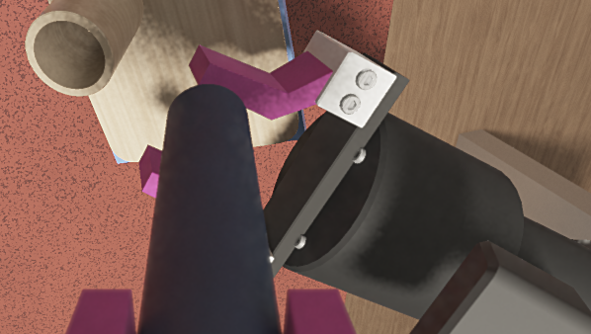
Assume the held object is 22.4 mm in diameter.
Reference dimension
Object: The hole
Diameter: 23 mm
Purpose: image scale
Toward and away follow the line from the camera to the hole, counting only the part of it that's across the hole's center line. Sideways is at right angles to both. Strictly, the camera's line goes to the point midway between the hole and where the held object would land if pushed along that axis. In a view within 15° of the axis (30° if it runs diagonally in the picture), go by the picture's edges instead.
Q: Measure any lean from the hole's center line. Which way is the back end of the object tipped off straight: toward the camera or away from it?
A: The back end is tipped toward the camera.

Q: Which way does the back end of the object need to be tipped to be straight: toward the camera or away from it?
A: The back end needs to be tipped away from the camera.

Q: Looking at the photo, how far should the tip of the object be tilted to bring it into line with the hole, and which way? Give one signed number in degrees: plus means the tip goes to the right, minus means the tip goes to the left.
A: 4°

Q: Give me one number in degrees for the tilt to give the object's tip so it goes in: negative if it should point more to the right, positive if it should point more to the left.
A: -4°

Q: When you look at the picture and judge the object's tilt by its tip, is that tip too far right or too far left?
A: The tip is too far left.

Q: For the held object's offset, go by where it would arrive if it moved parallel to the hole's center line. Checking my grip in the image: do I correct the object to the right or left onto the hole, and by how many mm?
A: Left, 43.7 mm

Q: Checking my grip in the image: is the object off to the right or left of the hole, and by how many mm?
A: Right, 43.7 mm
